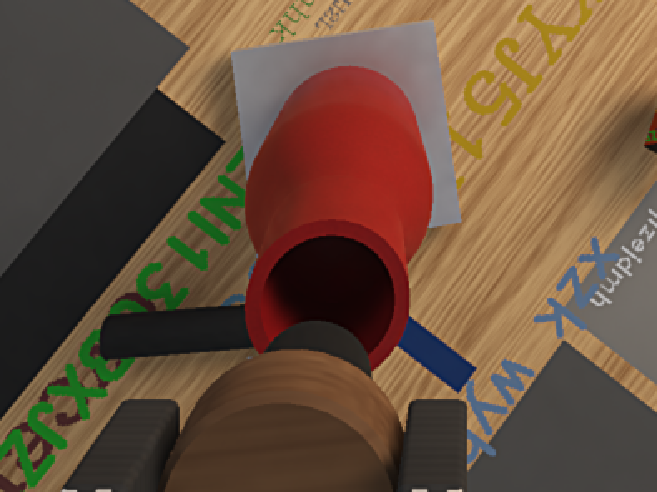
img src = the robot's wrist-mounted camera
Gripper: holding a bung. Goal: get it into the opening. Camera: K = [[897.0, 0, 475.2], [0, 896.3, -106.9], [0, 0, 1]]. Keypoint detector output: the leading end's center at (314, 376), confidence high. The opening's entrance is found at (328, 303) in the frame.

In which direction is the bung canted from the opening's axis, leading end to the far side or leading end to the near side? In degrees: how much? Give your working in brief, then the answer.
Leading end at (314, 376)
20 mm back along its center line: (293, 461)
If it were straight, that would be at (305, 448)
The difference has a component of 14.3 px to the far side
At about 7.97 px/mm, that's 14.3 / 7.97 = 1.8 mm
Its tail end leans asin(1.8 / 20) = 5° that way, so its leading end points to the near side
Final answer: 5° to the near side
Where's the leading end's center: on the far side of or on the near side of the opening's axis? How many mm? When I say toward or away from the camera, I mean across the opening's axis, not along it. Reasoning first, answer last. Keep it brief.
Leading end at (314, 376), opening at (328, 303)
Gap along the axis ≈ 10.7 mm
Pushed straight in, it lands at (318, 346)
Its miss has a component of 43.9 px to the far side
Scale that way ≈ 6.25 px/mm
Offset = 43.9 / 6.25 = 7.0 mm
Final answer: 7.0 mm to the far side
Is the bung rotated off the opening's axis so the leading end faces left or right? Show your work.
Leading end at (314, 376)
20 mm back along its center line: (293, 461)
If it were straight, that would be at (305, 448)
The difference has a component of 11.2 px left
At about 7.69 px/mm, that's 11.2 / 7.69 = 1.5 mm
Its tail end leans asin(1.5 / 20) = 4° that way, so its leading end points right
Final answer: Right
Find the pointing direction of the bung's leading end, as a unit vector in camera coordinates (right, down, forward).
[-0.04, -0.02, 1.00]
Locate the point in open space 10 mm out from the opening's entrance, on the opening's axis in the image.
(325, 328)
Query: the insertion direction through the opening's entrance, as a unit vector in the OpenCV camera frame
[-0.12, 0.06, 0.99]
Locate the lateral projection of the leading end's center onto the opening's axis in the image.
(325, 330)
